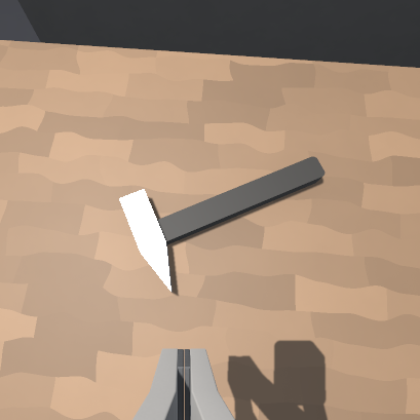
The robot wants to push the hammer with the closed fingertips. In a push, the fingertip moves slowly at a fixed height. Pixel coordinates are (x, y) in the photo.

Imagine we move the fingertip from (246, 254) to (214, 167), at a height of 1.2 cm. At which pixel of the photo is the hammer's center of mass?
(158, 230)

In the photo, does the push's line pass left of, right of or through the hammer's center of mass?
Right of it

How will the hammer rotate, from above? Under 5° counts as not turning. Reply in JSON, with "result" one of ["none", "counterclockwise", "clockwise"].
{"result": "counterclockwise"}
